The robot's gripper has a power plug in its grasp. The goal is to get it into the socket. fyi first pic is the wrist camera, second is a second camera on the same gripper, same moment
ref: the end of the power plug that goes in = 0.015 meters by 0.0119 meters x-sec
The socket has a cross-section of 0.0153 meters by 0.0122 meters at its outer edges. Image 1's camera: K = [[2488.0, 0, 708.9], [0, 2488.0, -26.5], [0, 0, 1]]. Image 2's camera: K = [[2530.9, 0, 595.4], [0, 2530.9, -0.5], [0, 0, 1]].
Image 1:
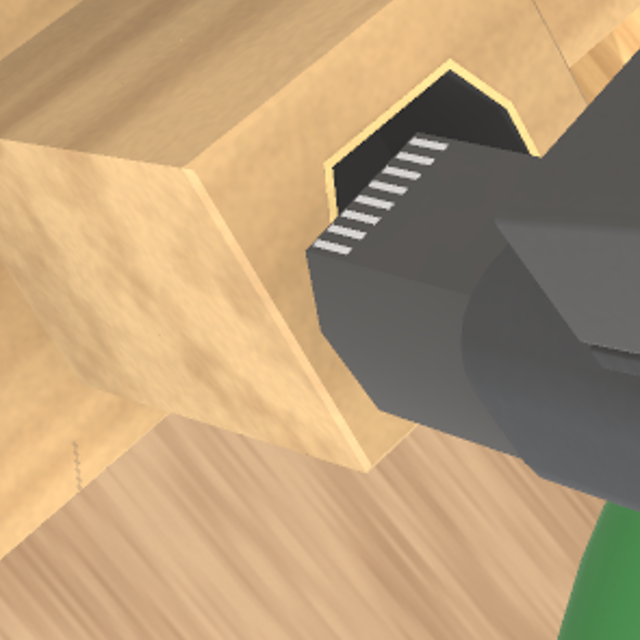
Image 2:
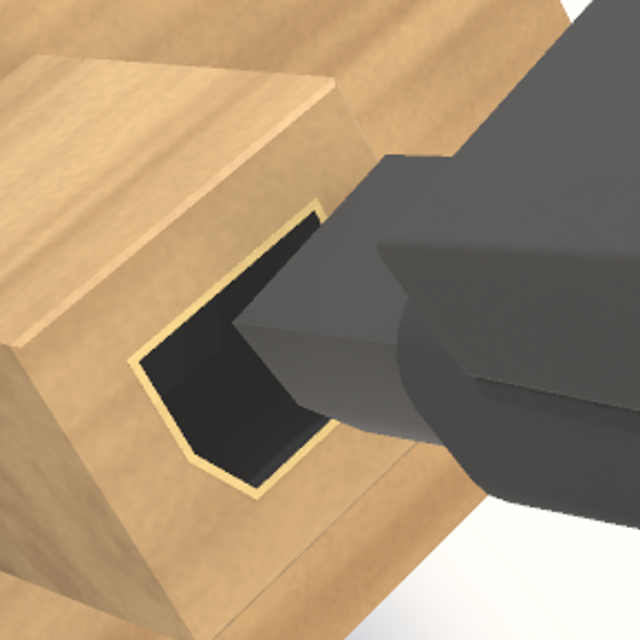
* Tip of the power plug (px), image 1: (407, 257)
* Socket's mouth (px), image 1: (434, 192)
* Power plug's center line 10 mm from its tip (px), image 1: (507, 284)
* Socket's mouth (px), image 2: (272, 360)
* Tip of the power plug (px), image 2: (361, 304)
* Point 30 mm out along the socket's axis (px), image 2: (585, 431)
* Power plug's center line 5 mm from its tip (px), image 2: (406, 309)
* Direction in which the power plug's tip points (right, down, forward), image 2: [-0.63, 0.03, 0.78]
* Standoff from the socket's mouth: 3 mm
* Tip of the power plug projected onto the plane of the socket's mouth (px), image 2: (330, 298)
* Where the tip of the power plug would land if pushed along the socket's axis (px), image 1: (377, 252)
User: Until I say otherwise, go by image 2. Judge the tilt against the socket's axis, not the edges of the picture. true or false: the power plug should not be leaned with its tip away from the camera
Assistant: true
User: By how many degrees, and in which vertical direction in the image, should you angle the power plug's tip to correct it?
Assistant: 2° up
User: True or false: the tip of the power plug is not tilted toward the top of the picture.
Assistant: True
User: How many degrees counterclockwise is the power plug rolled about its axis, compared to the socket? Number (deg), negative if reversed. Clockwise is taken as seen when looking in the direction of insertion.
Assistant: +7
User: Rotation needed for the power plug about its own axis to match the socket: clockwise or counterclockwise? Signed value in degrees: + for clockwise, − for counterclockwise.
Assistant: +7
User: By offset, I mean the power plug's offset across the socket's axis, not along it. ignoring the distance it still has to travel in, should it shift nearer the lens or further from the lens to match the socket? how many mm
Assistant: nearer the lens, 3 mm
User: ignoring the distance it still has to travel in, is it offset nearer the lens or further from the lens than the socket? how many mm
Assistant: further from the lens, 3 mm
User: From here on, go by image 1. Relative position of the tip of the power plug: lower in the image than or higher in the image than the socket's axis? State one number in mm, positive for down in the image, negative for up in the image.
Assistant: +4
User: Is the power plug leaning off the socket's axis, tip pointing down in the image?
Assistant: No
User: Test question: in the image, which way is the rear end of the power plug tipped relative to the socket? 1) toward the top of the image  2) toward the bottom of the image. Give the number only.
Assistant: 2
